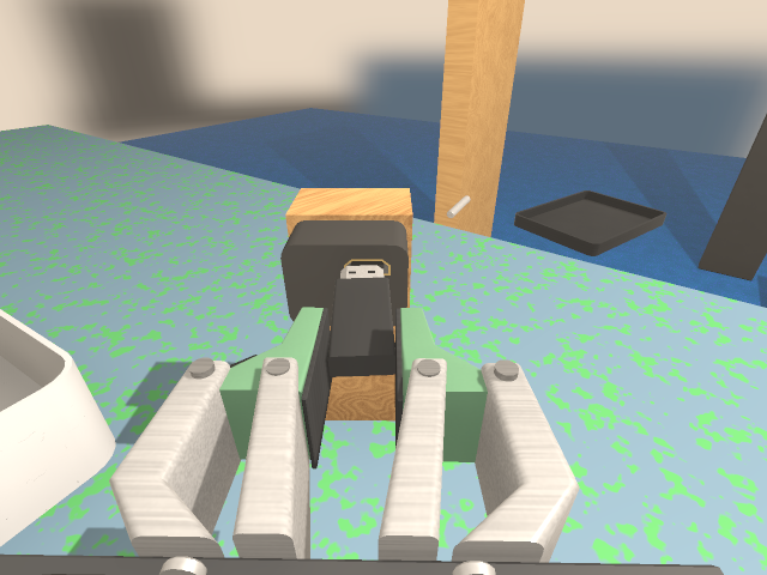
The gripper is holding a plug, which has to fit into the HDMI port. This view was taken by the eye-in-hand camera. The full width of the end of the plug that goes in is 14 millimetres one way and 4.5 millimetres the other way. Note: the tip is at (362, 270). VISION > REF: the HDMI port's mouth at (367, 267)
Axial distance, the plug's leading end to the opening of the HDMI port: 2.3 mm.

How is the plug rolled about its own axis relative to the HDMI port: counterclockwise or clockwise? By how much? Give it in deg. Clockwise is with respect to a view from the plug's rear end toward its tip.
0 degrees
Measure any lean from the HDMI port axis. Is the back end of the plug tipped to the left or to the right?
right
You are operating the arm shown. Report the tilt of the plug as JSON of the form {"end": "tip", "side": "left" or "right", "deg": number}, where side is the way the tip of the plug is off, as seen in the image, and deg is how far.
{"end": "tip", "side": "left", "deg": 4}
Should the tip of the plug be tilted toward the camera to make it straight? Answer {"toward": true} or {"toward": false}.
{"toward": false}
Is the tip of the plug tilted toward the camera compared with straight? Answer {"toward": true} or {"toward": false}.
{"toward": true}
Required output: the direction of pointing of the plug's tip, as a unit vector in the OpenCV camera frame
[-0.04, -0.58, 0.81]
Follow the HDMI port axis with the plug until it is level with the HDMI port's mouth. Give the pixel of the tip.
(362, 267)
